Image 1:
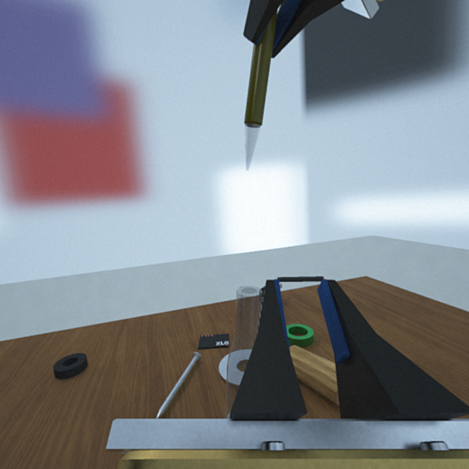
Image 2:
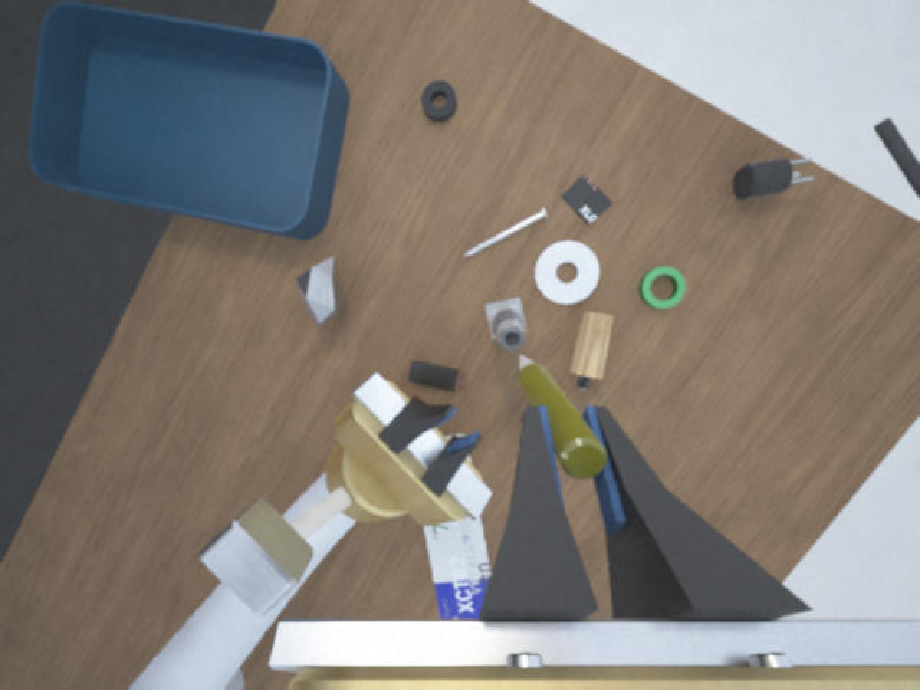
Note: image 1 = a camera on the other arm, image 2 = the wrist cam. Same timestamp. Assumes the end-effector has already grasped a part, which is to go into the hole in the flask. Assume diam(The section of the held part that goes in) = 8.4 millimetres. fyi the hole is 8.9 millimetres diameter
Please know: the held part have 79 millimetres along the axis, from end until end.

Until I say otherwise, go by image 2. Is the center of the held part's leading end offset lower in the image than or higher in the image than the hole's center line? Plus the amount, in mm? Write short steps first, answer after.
Tip at [521, 357], hole at [512, 338]
Gap along the axis ≈ 67.2 mm
Pushed straight in, it lands at [512, 330]
Its miss has a component of 8.0 px toward the top of the picture
Scale that way ≈ 1.74 px/mm
Offset = 8.0 / 1.74 = 4.6 mm
Answer: 4.6 mm higher
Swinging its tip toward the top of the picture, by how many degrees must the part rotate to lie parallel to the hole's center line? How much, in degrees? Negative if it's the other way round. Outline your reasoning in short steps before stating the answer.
Tip at [521, 357]
50 mm back along its center line: [551, 406]
If it were straight, that would be at [535, 397]
The difference has a component of 8.9 px toward the bottom of the picture
At about 3.48 px/mm, that's 8.9 / 3.48 = 2.6 mm
Its rear end leans asin(2.6 / 50) = 3° that way, so its tip points toward the top of the picture
Answer: -3
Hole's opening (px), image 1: [249, 290]
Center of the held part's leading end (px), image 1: [247, 170]
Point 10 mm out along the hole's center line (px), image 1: [249, 274]
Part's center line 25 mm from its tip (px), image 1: [253, 122]
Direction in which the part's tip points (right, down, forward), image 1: [-0.12, 0.98, 0.17]
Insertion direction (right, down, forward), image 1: [-0.02, 0.98, 0.20]
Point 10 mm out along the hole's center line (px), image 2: [513, 342]
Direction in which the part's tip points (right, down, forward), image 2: [0.00, -0.23, 0.97]
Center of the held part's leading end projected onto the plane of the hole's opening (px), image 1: [243, 288]
